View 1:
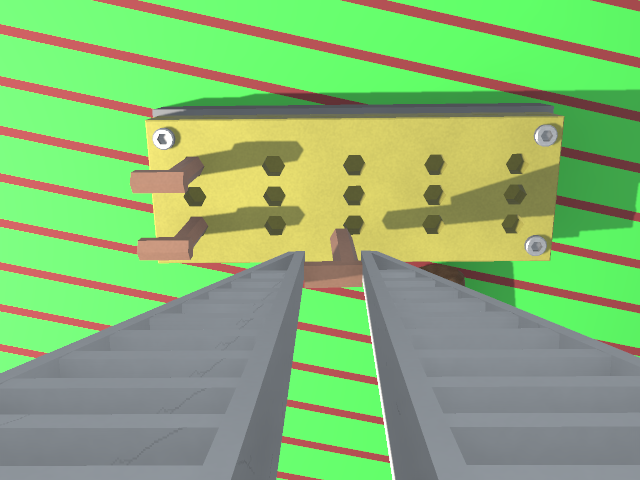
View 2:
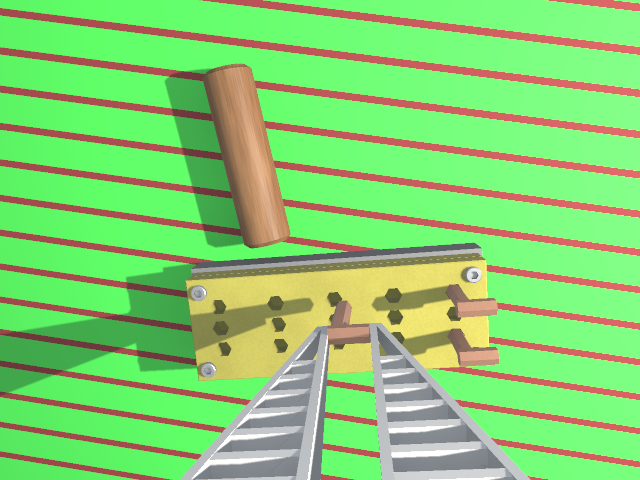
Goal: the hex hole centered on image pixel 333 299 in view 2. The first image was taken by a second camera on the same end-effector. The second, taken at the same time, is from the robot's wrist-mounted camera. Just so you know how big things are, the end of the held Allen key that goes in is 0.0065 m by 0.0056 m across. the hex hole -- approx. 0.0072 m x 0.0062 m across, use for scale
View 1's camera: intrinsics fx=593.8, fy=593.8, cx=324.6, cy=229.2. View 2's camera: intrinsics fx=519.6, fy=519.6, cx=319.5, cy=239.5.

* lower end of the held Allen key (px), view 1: (340, 237)
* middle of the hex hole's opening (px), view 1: (354, 225)
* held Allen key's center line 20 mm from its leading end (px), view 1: (345, 259)
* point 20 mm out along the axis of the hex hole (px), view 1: (357, 244)
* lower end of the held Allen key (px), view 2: (343, 307)
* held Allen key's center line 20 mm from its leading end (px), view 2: (340, 324)
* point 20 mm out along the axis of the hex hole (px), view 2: (331, 314)
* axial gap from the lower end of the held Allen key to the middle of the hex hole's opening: 12.6 mm
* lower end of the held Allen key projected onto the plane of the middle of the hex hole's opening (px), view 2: (344, 298)
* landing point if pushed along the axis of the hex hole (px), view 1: (340, 225)

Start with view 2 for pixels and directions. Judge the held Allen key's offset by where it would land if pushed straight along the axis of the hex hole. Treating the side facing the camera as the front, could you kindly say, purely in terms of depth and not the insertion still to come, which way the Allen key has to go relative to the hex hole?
Toward the back

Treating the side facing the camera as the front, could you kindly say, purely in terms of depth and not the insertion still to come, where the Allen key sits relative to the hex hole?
In front of it

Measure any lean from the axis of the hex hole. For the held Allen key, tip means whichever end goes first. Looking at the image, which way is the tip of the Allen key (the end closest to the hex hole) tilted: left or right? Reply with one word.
right

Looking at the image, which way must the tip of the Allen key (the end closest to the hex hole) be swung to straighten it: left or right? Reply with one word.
left

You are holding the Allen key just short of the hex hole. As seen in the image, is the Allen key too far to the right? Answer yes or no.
Yes
